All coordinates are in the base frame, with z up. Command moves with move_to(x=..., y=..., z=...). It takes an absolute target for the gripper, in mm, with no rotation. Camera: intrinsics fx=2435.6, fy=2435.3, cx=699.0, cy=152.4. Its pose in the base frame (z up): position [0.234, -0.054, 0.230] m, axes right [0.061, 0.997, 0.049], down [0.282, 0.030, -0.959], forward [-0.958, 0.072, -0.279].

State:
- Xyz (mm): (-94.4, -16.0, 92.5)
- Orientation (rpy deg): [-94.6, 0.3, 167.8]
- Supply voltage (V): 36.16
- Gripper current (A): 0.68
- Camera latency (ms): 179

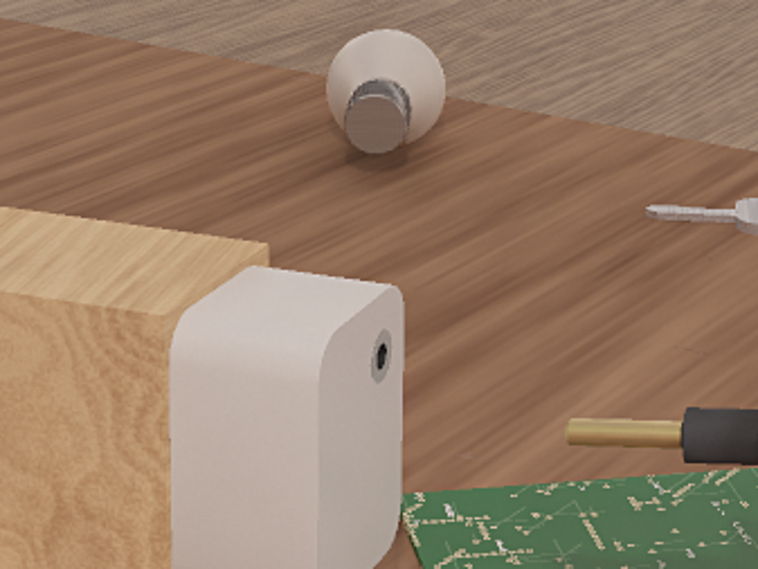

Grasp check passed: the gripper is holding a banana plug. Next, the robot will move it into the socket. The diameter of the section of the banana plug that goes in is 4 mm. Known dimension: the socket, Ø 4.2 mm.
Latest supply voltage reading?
36.16 V
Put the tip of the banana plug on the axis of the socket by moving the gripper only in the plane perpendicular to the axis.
move_to(x=-104.7, y=-12.5, z=95.4)
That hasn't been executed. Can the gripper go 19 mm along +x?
move_to(x=-75.4, y=-16.0, z=92.5)
